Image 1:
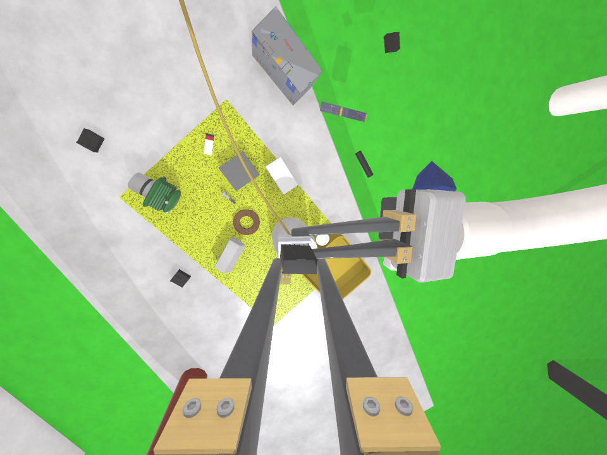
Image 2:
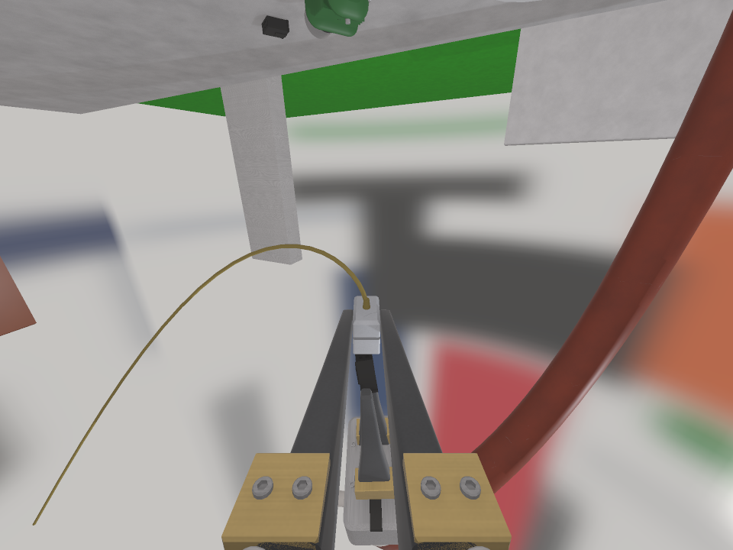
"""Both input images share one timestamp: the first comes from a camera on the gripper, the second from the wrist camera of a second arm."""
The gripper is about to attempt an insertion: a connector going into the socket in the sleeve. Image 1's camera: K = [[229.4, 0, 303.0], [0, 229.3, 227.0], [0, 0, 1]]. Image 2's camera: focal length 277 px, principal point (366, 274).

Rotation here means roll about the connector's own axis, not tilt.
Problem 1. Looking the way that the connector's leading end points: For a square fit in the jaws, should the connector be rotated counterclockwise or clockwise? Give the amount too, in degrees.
counterclockwise, 7°
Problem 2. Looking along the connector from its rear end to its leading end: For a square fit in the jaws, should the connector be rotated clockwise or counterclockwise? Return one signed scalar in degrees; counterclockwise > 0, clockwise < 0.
7
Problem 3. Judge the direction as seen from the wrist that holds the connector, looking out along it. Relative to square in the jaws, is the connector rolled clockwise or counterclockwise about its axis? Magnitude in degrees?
clockwise, 7°
